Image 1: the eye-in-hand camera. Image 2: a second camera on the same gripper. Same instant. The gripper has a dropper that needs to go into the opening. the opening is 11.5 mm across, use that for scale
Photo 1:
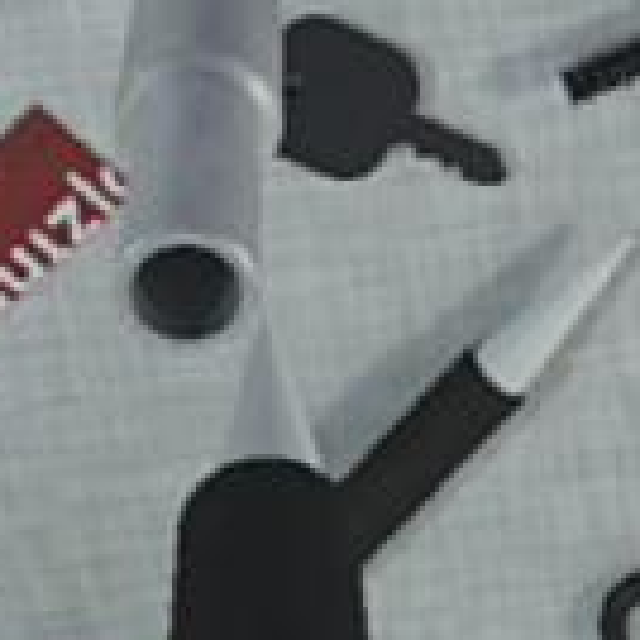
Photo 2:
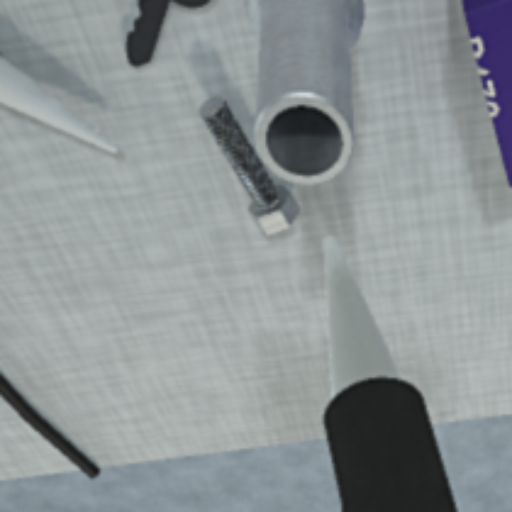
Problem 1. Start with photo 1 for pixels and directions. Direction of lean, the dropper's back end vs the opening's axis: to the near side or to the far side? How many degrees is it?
near side, 9 degrees

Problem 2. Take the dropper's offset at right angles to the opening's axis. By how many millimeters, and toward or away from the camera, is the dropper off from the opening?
4 mm toward the camera.

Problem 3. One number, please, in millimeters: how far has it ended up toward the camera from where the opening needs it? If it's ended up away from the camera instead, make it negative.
+4 mm

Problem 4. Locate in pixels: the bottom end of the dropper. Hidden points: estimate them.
[264, 336]

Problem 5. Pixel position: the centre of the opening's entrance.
[185, 293]

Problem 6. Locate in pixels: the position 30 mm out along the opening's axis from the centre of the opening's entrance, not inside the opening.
[171, 486]

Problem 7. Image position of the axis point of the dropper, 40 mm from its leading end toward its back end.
[267, 578]

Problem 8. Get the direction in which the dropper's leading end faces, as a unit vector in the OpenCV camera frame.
[0.00, -0.26, 0.97]

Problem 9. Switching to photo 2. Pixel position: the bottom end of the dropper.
[330, 241]

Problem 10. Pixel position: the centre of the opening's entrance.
[304, 142]

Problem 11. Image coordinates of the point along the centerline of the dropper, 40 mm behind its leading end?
[382, 445]

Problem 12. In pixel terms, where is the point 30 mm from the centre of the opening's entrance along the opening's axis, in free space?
[304, 276]

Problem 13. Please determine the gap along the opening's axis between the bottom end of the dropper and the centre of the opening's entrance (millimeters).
13 mm

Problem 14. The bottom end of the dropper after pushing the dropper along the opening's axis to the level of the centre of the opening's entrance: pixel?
[329, 189]

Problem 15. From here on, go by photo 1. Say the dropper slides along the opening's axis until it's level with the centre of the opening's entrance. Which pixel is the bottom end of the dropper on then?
[264, 264]

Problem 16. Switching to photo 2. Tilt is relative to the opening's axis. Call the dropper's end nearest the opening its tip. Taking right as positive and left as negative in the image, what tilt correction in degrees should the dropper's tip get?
9°

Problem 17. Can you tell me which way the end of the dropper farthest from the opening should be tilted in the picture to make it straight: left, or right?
Left
